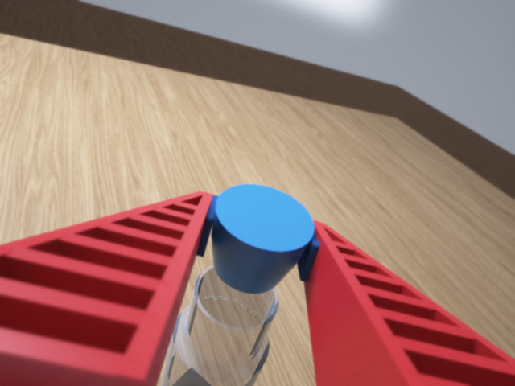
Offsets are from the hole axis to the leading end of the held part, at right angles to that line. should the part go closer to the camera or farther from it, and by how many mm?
farther from the camera, 5 mm
